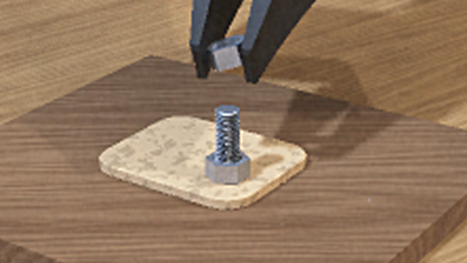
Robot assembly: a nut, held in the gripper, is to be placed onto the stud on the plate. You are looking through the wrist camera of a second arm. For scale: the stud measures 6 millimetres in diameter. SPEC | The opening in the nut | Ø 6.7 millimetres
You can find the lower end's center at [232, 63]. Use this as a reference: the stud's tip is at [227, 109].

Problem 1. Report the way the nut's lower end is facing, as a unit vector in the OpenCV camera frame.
[0.30, 0.88, 0.36]

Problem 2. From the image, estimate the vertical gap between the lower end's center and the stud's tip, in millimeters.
10.0

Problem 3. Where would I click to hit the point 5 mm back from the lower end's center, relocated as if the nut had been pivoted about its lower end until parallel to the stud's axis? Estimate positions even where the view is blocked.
[232, 42]

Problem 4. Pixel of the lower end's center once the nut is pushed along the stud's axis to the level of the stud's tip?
[232, 102]

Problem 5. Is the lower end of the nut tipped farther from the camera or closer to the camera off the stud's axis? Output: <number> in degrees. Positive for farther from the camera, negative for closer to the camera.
-5

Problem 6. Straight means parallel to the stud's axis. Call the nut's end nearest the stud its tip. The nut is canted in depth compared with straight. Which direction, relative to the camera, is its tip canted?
Toward the camera

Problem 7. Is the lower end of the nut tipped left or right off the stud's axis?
Right

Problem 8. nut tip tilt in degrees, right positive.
16

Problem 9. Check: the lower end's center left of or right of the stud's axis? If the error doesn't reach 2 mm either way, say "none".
none

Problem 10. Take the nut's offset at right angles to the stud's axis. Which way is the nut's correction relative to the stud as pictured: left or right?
Left
